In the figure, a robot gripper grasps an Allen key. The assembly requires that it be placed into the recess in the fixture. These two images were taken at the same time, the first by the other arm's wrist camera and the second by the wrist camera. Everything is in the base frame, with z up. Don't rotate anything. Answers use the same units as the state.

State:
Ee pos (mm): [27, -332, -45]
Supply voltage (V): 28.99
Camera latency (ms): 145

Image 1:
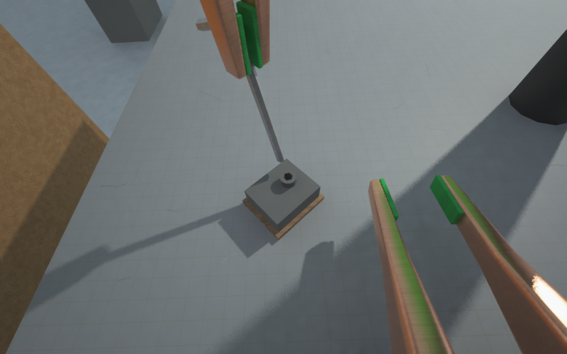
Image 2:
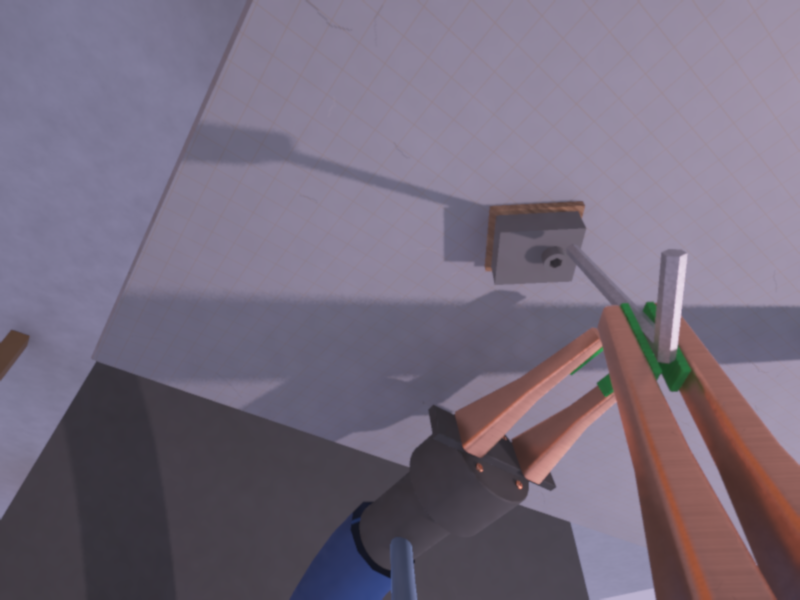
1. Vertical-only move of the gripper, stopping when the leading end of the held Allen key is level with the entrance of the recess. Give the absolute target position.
[27, -332, -49]
